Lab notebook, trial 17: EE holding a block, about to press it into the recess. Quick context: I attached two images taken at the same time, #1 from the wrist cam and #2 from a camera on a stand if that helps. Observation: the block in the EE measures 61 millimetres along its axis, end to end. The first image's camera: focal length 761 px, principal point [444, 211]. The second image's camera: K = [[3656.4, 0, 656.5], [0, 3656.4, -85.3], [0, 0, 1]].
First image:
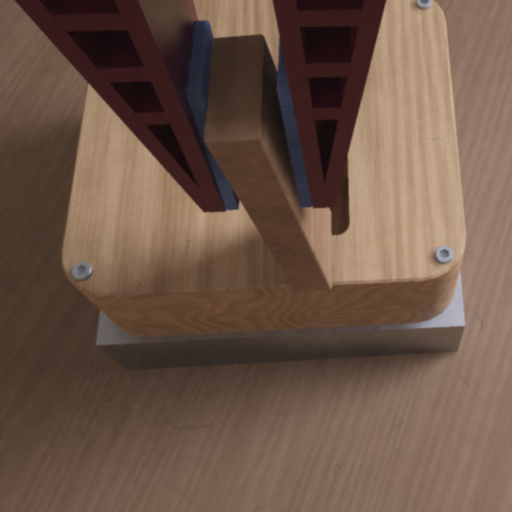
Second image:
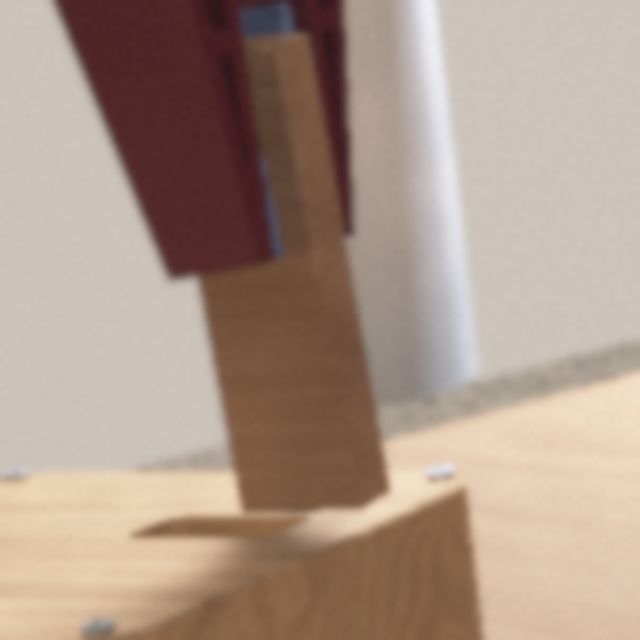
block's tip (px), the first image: [313, 250]
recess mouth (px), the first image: [321, 189]
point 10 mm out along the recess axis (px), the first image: [317, 168]
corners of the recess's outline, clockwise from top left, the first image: [294, 147], [347, 145], [349, 234], [293, 237]
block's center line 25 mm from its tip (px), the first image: [288, 198]
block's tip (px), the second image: [316, 501]
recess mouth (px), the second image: [219, 527]
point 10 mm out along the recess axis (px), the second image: [210, 452]
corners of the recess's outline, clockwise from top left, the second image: [118, 538], [173, 515], [319, 515], [266, 539]
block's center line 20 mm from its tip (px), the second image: [288, 352]
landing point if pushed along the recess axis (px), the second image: [319, 530]
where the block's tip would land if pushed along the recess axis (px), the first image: [314, 257]

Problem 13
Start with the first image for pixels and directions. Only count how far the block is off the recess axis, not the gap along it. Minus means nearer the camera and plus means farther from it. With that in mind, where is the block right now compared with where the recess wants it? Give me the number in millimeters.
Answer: -16.3 mm

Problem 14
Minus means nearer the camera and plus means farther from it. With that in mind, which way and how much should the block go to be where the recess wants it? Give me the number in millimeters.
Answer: +16.3 mm

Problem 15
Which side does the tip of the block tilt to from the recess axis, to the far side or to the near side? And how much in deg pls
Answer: 2° to the near side

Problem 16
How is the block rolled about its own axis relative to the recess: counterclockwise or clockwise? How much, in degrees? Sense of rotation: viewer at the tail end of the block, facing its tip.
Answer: 0°

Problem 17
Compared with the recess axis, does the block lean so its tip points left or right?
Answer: right

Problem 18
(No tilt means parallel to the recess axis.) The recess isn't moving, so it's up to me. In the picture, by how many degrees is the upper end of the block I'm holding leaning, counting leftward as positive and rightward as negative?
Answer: 5°

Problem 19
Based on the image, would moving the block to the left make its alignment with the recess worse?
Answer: Yes

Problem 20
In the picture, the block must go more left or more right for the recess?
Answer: More right

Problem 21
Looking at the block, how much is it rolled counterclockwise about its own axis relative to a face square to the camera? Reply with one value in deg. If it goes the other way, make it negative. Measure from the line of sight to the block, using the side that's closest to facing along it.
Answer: -23

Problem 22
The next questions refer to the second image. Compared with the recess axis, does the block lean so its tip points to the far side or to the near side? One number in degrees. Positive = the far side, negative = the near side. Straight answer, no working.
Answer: 4

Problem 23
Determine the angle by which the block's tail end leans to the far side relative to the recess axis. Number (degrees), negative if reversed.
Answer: -4

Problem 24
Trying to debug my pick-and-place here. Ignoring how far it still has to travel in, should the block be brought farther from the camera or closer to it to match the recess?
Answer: Farther

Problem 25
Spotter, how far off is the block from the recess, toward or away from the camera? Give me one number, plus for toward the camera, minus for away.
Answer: +11.0 mm
